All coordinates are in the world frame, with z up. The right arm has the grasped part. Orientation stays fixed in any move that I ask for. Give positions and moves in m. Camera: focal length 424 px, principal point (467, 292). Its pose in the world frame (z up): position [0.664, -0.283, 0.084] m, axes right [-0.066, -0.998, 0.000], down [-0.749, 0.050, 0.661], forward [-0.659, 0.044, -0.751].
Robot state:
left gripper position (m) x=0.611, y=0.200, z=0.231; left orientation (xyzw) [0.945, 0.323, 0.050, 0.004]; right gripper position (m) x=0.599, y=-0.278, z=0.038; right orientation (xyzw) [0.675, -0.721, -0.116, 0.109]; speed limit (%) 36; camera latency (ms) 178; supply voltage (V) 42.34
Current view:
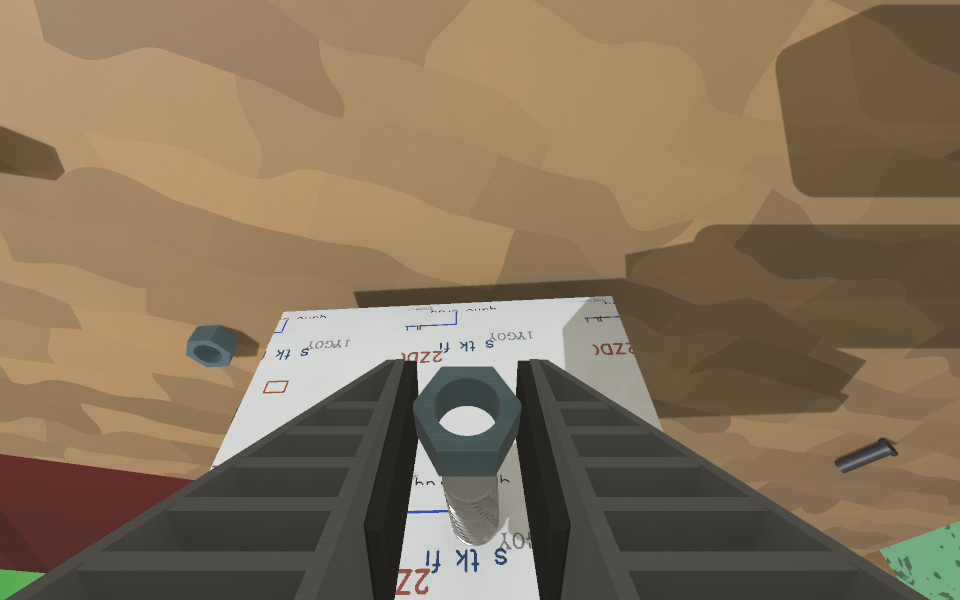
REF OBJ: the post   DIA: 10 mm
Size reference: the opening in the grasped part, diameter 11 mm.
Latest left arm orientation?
[0.945, 0.323, 0.050, 0.004]

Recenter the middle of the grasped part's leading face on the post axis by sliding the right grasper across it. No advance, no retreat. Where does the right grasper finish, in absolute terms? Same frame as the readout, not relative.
x=0.599, y=-0.278, z=0.044

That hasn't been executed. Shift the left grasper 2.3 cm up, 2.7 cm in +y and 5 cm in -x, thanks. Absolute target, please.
x=0.561, y=0.227, z=0.254
